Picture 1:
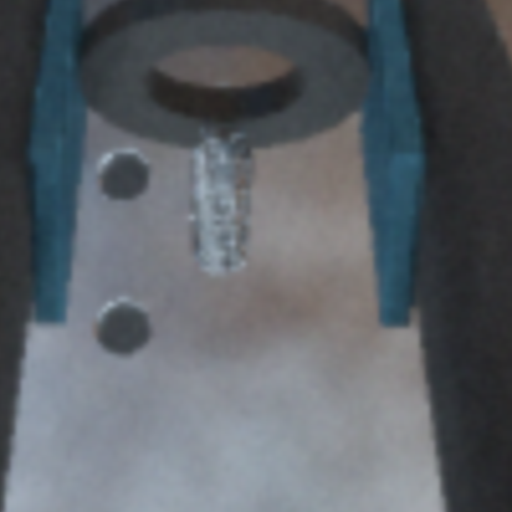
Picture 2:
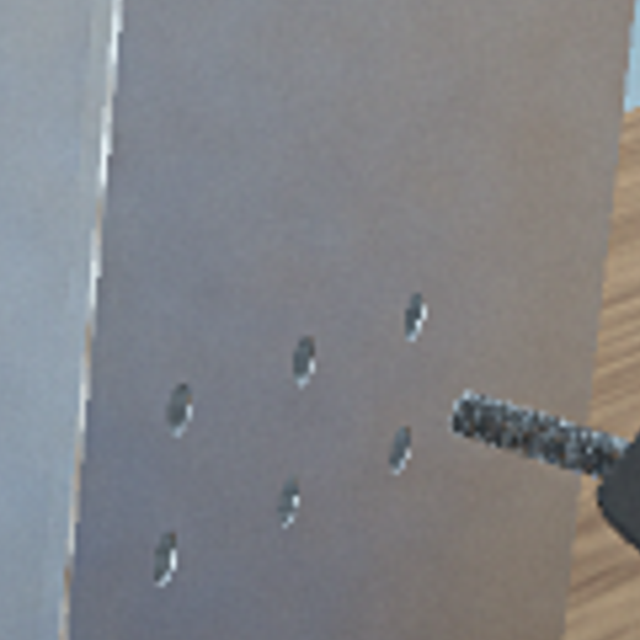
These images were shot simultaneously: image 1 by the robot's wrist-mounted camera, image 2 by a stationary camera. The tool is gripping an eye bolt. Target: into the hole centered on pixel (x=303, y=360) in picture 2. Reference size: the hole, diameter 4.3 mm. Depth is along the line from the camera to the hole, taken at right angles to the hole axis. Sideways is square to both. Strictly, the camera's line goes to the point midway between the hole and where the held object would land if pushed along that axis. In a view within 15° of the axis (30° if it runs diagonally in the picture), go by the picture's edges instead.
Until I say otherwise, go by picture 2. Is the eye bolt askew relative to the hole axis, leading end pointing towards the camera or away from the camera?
away
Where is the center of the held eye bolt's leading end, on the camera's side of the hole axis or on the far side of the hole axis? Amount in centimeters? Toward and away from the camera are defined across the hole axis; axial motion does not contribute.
camera's side, 0.9 cm
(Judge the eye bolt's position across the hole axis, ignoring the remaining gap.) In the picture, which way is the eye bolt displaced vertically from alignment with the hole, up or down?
Down
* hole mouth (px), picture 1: [123, 328]
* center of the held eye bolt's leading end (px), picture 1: [220, 249]
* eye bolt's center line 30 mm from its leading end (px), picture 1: [225, 40]
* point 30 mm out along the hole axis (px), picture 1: [63, 197]
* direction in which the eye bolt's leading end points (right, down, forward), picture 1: [-0.02, 0.56, 0.83]
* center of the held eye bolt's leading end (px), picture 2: [461, 412]
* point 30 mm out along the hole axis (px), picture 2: [625, 420]
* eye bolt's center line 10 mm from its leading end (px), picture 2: [567, 445]
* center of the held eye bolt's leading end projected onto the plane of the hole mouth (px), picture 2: [259, 374]
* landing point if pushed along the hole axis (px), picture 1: [240, 326]
